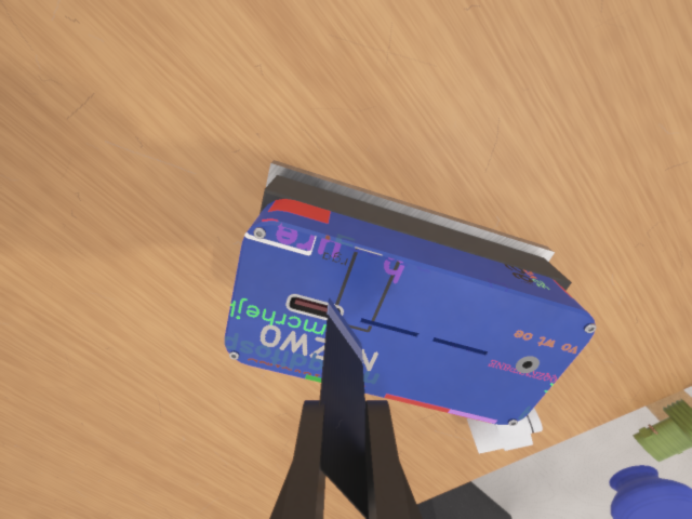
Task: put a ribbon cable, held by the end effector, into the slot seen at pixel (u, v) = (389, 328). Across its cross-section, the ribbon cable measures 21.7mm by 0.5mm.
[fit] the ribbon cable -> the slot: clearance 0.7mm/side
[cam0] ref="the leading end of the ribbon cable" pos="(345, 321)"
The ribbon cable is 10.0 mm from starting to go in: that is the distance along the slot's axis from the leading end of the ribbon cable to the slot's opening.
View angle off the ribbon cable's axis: 34°
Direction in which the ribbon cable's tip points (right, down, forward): [0.00, -0.40, 0.92]
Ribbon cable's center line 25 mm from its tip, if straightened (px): (343, 378)
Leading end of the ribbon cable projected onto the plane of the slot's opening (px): (346, 305)

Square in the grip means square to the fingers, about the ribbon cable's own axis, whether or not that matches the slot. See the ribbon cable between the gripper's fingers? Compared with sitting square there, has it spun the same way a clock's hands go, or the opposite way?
It has spun the opposite way to a clock's hands, by 30°.

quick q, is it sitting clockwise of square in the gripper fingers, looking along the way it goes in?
no

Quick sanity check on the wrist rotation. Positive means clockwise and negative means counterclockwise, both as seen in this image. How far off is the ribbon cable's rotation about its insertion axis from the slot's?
42°

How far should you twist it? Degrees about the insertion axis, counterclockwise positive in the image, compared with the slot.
+42

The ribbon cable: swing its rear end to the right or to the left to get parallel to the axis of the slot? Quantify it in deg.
Left, 1°

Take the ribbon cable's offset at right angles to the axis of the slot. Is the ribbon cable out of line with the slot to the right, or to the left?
left

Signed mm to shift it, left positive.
-15.7 mm

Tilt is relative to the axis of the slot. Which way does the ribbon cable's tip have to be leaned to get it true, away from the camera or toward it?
Toward

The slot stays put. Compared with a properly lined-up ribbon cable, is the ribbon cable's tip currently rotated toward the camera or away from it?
The tip is rotated 4° away from the camera.

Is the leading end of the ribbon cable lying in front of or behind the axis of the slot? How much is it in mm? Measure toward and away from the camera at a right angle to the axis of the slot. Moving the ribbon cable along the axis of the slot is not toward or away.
In front, 11.8 mm

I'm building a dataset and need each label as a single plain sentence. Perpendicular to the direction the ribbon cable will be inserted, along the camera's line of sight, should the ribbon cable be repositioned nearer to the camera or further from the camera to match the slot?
It should be repositioned further from the camera.
